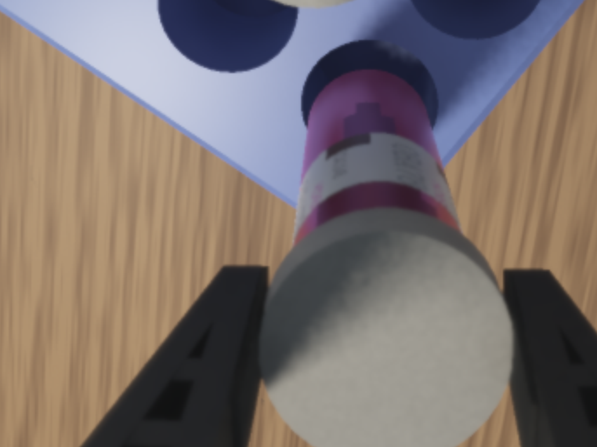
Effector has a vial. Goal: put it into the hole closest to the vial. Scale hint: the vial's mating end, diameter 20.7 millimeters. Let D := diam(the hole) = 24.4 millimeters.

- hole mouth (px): x=369, y=105
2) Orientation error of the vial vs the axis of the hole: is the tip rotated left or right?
left
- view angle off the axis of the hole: 21 degrees
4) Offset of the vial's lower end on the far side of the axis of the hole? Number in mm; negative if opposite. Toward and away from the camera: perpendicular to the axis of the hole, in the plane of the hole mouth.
1.7
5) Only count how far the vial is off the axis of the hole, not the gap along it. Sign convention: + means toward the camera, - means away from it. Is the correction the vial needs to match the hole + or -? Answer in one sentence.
The correction is +.
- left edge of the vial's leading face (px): x=314, y=124
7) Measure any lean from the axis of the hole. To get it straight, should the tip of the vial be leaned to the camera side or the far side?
Lean it 6° to the camera side.
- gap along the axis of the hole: 6.0 mm
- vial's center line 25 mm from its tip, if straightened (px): x=364, y=189
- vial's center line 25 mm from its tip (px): x=372, y=172
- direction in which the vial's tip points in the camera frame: [-0.02, -0.20, 0.98]
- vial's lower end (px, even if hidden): x=368, y=126
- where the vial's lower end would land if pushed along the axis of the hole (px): x=369, y=114
